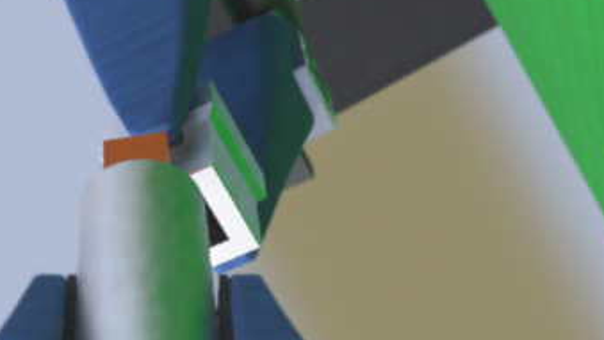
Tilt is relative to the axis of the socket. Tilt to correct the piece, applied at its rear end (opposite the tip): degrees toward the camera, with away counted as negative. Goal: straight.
2°
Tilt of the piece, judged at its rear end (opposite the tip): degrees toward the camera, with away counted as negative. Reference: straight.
-2°
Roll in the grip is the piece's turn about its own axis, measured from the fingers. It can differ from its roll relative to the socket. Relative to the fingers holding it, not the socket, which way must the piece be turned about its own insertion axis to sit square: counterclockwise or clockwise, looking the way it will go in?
Clockwise
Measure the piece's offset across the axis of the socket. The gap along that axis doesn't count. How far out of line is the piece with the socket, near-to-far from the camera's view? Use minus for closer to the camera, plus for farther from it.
-14 mm
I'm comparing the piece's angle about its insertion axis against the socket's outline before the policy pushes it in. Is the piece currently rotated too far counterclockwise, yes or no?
No.
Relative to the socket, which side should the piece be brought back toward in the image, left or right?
Right
